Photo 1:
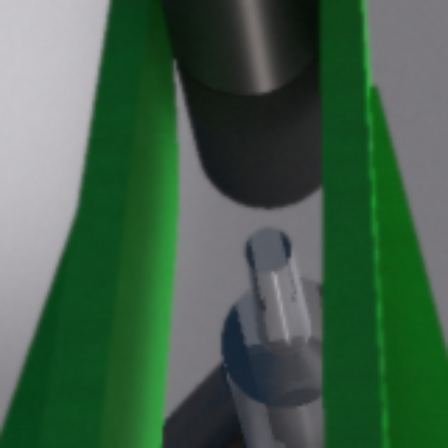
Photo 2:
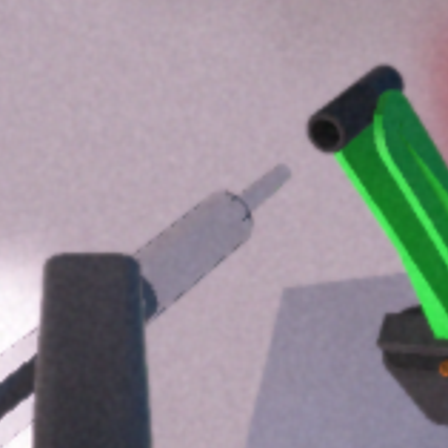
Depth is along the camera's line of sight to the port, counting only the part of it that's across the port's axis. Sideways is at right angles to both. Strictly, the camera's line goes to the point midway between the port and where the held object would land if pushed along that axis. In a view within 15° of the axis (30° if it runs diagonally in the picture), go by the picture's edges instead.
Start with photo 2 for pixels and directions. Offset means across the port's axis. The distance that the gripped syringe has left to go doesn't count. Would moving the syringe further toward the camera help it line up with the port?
No
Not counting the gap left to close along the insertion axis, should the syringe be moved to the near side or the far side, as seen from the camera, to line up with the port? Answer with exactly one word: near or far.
far
